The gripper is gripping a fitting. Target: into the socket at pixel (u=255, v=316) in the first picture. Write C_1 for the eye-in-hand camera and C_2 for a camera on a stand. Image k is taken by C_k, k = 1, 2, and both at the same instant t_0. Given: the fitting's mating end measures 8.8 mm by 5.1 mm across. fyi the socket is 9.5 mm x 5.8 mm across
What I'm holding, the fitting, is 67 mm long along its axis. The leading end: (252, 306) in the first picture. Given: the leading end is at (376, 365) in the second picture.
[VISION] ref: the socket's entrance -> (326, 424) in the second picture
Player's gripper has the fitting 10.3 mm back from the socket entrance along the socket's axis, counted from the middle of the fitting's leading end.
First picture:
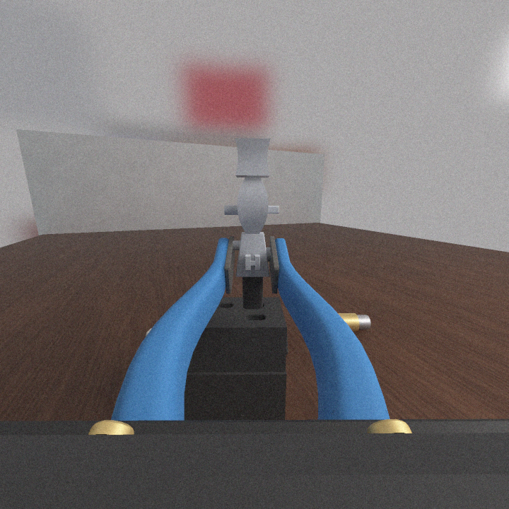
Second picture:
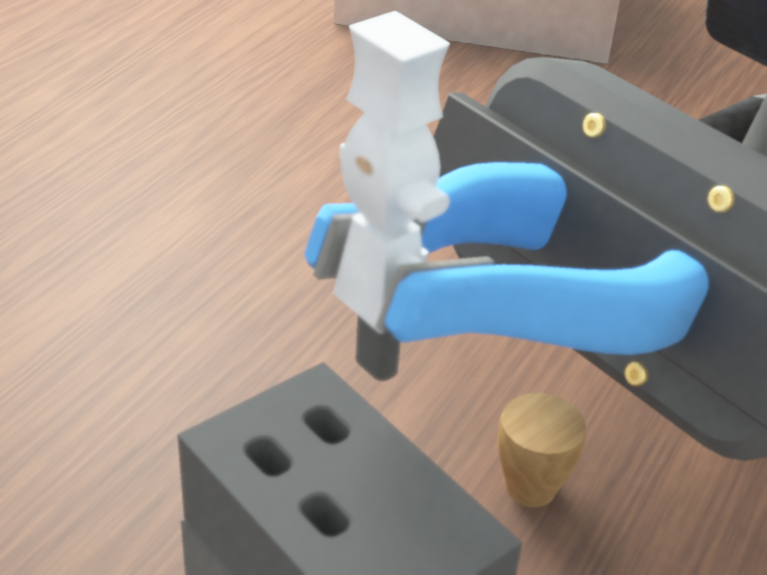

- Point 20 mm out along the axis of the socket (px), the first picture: (255, 278)
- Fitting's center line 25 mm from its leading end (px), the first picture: (252, 251)
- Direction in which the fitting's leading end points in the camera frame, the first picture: [0.00, 0.97, 0.23]
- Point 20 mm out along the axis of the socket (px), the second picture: (329, 344)
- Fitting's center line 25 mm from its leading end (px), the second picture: (383, 258)
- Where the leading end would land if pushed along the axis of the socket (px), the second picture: (373, 406)
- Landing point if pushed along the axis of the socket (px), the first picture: (252, 327)
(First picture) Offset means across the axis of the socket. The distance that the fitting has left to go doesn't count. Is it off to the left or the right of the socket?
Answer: left
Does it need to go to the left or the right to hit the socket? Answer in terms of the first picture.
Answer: right
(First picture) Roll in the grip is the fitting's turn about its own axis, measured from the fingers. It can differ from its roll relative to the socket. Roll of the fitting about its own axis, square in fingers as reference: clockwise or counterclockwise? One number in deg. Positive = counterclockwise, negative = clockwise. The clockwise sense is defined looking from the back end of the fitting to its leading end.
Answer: -0.1
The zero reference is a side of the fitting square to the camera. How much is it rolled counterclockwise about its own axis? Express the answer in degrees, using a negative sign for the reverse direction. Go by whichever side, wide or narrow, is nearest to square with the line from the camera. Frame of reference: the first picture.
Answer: 0.1
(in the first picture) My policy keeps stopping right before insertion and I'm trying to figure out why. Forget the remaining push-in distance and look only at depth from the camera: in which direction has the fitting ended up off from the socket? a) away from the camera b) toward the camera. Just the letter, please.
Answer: b
